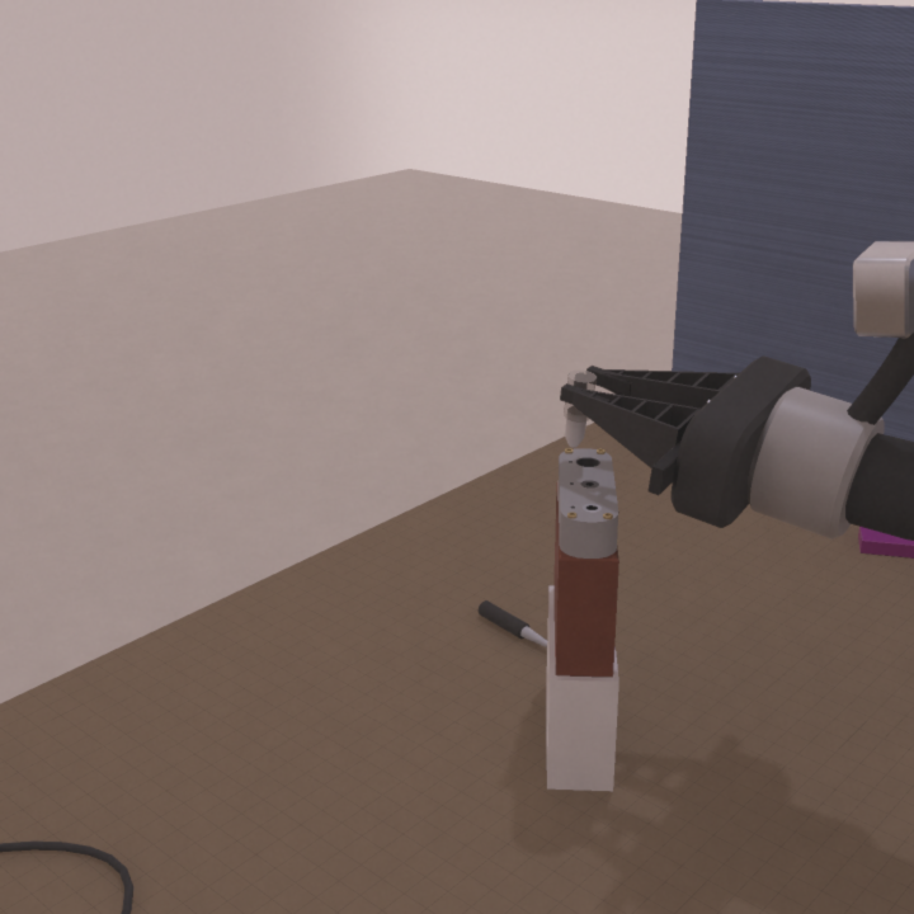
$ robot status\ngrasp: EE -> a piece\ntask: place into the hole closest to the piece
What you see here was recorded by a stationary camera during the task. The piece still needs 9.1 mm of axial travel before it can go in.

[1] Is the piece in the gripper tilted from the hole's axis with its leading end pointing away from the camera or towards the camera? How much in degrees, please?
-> 6° away
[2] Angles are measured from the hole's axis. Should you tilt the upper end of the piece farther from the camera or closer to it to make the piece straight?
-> farther
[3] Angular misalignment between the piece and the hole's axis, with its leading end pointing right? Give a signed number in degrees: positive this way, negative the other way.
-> -5
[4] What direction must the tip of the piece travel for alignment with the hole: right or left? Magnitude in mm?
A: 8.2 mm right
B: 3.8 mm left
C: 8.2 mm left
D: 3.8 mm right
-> A
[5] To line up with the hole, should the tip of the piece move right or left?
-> Right
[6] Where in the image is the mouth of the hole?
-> (588, 462)
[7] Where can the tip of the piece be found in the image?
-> (573, 445)
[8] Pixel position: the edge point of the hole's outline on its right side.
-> (599, 462)
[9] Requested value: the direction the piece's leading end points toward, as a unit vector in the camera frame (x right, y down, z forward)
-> [-0.07, 0.86, 0.50]
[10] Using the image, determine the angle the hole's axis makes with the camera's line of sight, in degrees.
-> 66
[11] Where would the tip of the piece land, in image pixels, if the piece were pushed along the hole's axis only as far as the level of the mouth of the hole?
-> (572, 461)
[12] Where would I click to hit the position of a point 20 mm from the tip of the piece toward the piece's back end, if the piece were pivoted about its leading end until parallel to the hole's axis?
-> (574, 409)
